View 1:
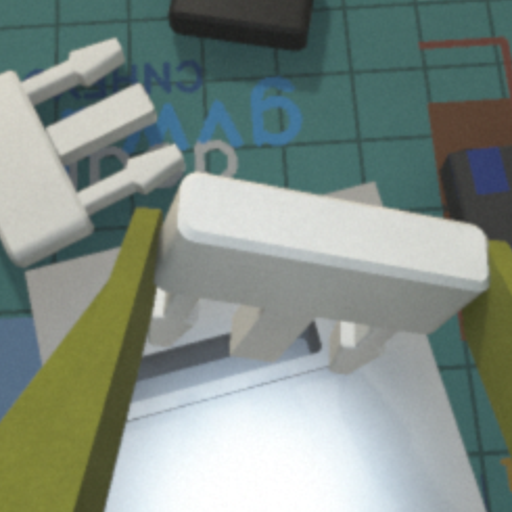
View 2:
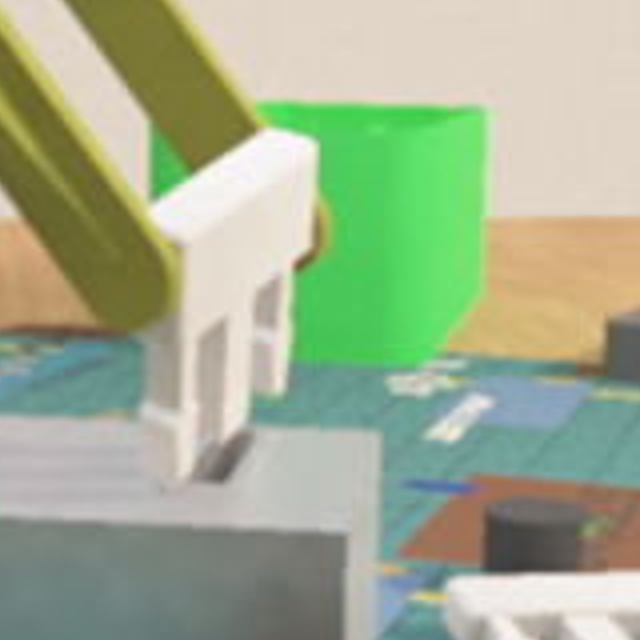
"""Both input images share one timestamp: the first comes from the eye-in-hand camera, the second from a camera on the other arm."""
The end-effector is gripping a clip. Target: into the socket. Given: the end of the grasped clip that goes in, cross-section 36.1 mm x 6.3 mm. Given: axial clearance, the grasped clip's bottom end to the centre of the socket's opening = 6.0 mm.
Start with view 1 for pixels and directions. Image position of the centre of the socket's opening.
[208, 360]

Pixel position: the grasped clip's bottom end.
[252, 340]

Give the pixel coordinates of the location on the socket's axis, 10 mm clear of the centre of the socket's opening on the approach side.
[205, 349]

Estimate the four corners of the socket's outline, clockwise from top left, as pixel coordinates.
[93, 369], [311, 310], [323, 351], [102, 411]

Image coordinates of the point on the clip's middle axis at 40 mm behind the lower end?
[341, 230]

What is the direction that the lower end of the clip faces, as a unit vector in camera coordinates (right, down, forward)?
[-0.26, 0.50, 0.83]

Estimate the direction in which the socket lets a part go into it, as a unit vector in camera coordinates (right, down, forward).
[0.02, 0.37, 0.93]

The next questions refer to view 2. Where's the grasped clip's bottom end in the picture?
[216, 427]

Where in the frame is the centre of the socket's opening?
[222, 455]

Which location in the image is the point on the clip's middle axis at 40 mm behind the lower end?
[228, 179]

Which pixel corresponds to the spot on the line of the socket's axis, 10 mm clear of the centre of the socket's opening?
[222, 391]

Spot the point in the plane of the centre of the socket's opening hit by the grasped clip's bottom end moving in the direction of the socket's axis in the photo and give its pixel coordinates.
[215, 466]

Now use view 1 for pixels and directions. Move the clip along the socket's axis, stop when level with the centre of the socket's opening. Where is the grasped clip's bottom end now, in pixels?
[252, 347]

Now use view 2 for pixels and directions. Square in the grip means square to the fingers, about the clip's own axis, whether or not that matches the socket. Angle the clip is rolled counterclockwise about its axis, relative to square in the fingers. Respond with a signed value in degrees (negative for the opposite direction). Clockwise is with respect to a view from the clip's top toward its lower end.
1

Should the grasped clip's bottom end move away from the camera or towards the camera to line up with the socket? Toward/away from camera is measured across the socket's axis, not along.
away

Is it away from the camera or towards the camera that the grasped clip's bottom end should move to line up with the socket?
away

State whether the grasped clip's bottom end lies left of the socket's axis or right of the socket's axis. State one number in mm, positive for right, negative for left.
-1

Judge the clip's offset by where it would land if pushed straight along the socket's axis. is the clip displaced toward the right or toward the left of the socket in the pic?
toward the left

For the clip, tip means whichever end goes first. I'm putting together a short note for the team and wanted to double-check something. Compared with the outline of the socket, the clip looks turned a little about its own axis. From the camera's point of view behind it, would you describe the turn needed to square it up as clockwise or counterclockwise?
Counterclockwise

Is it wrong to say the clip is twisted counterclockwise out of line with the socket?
Yes

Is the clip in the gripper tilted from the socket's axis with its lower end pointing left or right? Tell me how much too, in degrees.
left, 2°

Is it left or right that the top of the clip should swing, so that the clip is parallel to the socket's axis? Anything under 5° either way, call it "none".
none

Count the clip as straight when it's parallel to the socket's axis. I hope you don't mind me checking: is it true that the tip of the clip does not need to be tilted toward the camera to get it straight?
No

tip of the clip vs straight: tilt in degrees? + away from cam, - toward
+18°
